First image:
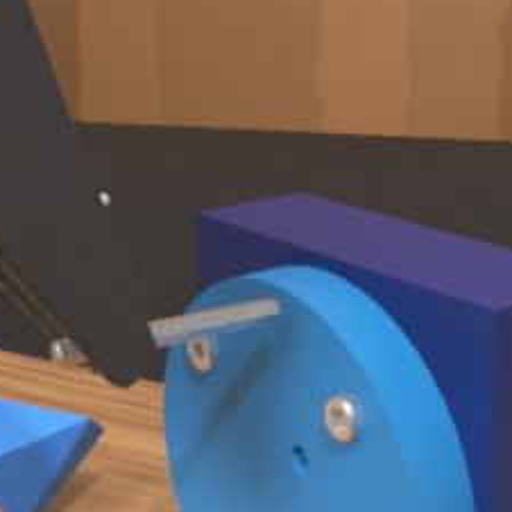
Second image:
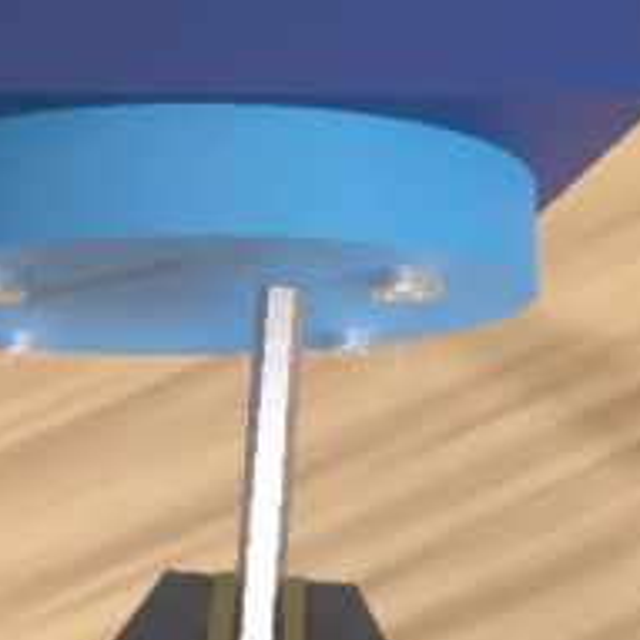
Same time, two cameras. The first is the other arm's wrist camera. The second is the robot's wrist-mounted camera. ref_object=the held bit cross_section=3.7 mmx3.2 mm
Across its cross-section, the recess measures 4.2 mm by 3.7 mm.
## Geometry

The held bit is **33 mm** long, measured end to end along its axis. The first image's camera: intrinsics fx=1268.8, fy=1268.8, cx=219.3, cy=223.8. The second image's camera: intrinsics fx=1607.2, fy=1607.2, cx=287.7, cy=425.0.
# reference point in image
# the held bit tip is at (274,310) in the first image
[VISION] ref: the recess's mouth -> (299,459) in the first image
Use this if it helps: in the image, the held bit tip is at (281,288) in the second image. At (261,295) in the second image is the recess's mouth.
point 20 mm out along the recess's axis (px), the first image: (184,499)
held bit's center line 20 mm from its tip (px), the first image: (145,336)
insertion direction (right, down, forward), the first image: [0.82, -0.17, 0.54]
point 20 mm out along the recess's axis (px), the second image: (266,520)
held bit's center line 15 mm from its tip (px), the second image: (267,488)
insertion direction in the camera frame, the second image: [-0.02, -1.00, 0.09]
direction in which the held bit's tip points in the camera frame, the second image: [0.07, -0.99, 0.11]
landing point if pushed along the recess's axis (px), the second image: (280,240)
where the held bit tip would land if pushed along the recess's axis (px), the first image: (295,304)
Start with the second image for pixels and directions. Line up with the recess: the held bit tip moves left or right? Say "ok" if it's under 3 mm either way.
ok
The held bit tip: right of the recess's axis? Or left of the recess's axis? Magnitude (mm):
2 mm right
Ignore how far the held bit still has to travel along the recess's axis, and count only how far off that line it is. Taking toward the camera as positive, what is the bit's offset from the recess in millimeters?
24 mm
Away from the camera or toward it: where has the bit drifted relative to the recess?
Toward it
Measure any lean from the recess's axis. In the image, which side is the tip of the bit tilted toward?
Right
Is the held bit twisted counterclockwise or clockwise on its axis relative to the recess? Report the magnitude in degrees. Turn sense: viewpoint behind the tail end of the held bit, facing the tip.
4.2° counterclockwise
